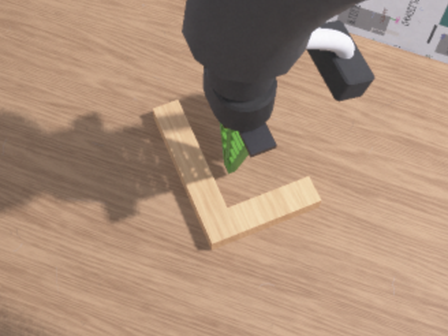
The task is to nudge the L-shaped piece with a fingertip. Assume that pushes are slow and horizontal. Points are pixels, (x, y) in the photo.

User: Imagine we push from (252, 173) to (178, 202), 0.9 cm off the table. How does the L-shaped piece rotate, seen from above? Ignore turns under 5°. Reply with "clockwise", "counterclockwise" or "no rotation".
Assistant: no rotation
